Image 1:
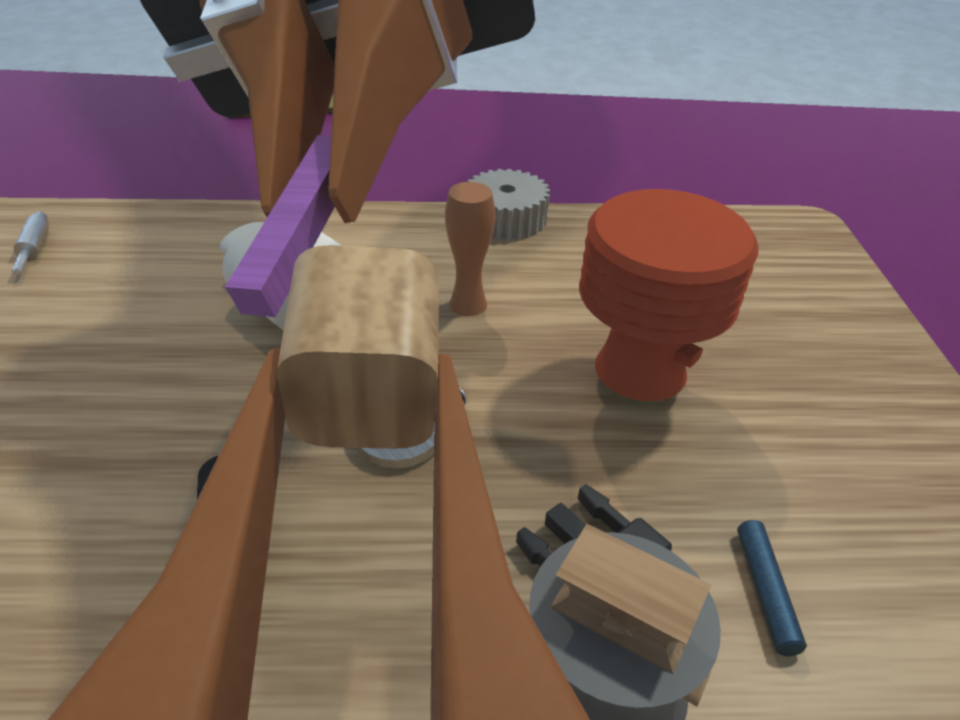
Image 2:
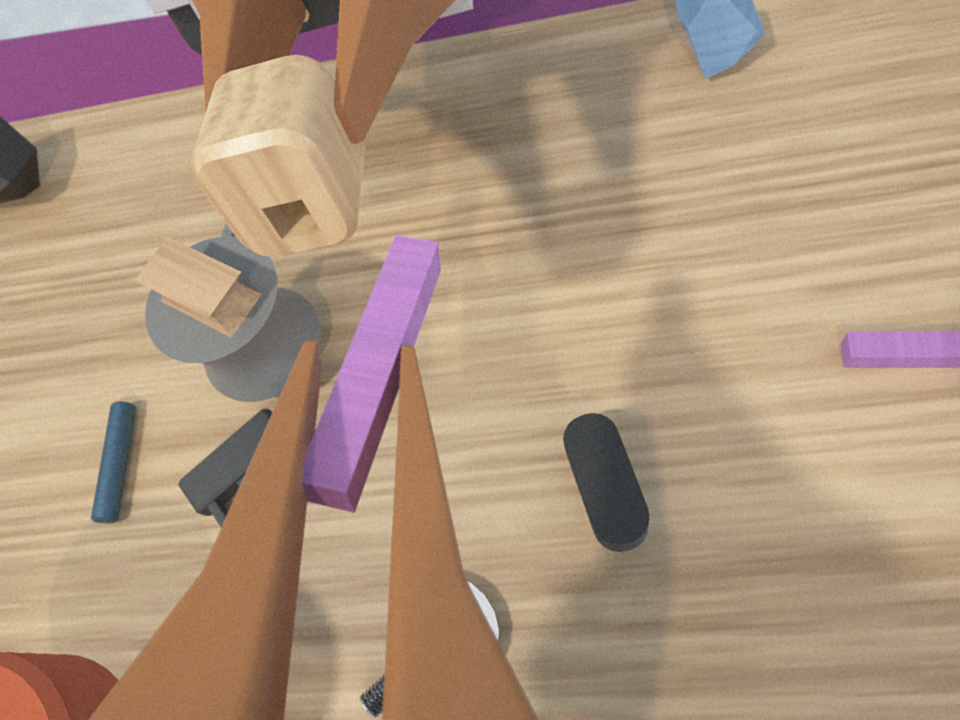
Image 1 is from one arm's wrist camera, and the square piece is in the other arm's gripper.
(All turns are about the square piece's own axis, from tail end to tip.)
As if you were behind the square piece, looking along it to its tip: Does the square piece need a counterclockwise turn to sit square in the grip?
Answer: no

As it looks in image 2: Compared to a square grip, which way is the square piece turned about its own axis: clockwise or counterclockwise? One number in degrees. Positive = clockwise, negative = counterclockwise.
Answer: -7

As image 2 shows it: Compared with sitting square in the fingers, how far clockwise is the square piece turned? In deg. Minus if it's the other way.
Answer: -7

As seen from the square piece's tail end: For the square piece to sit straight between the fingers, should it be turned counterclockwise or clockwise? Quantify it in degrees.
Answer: 7° clockwise

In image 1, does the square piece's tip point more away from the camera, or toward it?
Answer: toward
